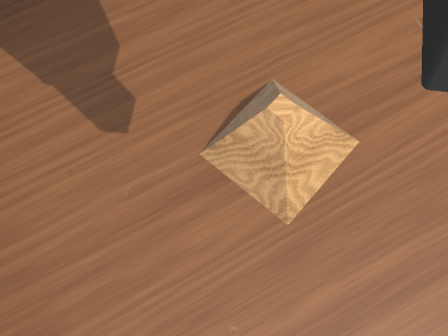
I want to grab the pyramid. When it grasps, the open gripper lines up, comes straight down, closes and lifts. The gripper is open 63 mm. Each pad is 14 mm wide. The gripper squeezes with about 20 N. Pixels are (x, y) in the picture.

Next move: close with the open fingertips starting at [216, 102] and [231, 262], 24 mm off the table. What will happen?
The fingers miss it, and close on air.
